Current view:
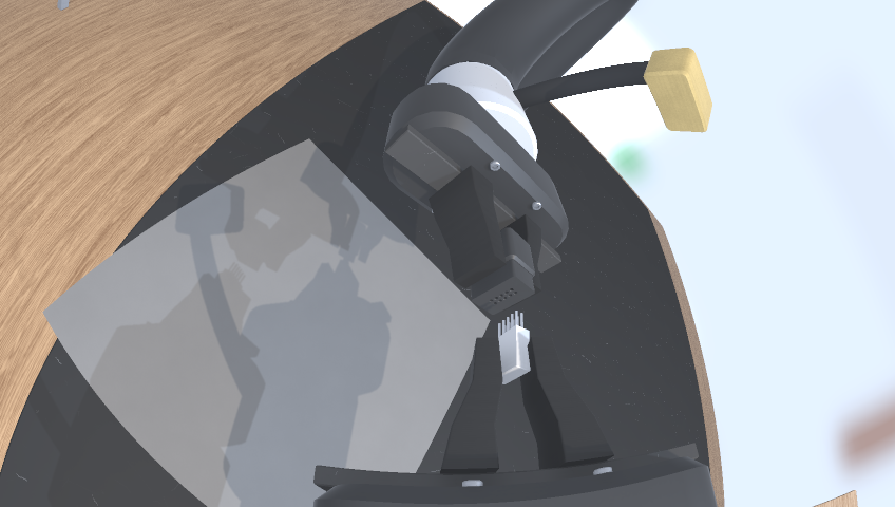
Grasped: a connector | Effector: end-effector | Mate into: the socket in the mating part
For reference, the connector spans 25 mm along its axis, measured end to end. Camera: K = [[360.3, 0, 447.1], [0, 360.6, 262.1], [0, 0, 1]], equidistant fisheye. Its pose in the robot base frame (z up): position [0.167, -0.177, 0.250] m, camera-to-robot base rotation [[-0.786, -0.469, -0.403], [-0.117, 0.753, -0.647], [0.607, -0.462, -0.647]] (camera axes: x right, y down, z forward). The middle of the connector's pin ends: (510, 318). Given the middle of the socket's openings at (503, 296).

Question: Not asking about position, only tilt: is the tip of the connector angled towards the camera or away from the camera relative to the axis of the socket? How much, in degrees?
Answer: 3 deg away

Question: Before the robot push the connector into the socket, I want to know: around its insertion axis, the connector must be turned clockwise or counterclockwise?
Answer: Clockwise

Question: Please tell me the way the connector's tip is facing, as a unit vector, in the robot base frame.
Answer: [-0.03, -1.00, -0.07]

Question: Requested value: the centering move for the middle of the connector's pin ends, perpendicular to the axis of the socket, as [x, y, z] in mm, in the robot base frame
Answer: [2.0, 0.2, -0.8]

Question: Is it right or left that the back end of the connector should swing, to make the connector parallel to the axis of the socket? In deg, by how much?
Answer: 4 deg right

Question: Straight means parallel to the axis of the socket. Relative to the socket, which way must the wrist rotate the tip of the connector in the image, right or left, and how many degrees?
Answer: Left, 4 degrees

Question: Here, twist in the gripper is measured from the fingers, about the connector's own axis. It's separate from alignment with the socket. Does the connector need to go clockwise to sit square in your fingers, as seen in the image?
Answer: No

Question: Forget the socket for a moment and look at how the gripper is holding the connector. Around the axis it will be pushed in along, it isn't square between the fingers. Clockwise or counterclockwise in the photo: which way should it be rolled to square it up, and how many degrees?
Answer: counterclockwise, 29 degrees

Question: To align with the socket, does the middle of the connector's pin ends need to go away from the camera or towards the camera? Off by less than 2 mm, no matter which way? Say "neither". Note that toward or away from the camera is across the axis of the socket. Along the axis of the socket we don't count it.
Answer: neither

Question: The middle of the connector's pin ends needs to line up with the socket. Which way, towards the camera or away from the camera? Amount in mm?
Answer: 1.0 mm towards
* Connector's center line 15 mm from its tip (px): (510, 352)
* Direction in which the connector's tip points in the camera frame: [0.10, -0.70, 0.70]
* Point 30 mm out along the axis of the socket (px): (509, 364)
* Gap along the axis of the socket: 10.1 mm
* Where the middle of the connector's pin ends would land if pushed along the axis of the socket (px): (508, 297)
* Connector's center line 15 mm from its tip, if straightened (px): (513, 353)
